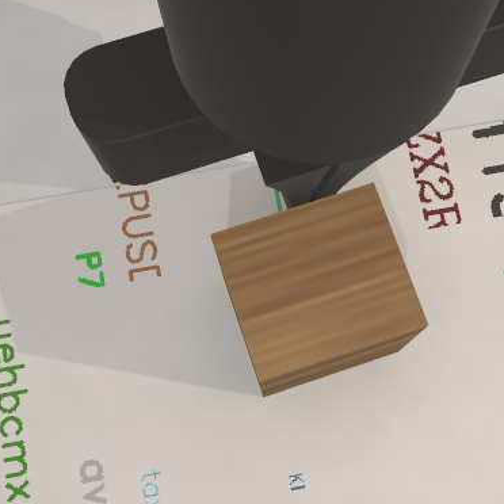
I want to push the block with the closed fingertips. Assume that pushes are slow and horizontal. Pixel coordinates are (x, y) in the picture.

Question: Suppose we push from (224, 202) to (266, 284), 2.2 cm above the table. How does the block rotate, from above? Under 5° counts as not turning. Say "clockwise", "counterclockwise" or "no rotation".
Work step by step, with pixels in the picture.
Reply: In the picture, it goes mostly down.
The center of mass is at (313, 299).
The push's line passes left of the center of mass.
Pushing down, left of the center of mass, turns it counterclockwise.
Answer: counterclockwise
